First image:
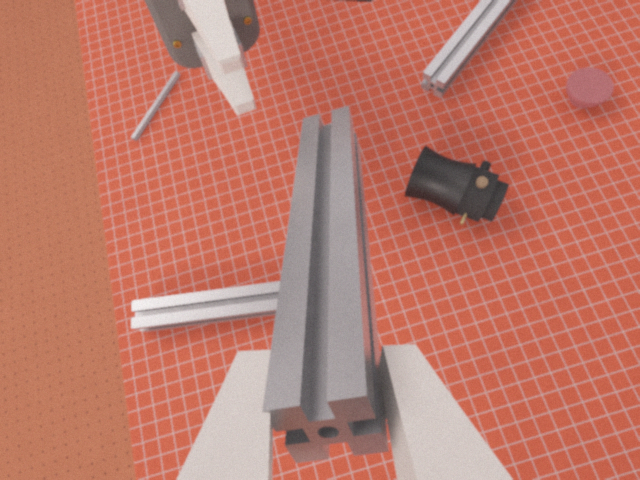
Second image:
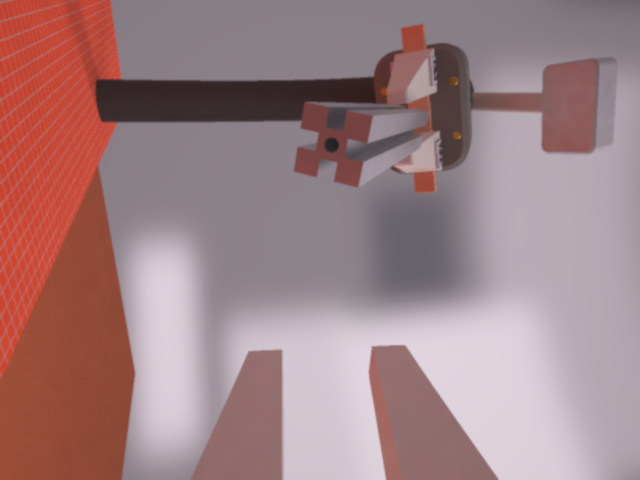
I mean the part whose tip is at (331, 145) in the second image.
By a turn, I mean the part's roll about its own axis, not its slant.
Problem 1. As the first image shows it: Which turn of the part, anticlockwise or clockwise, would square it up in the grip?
clockwise
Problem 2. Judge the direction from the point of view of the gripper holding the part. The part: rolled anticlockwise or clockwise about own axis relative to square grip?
anticlockwise
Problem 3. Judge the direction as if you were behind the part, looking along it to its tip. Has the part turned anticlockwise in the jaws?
yes
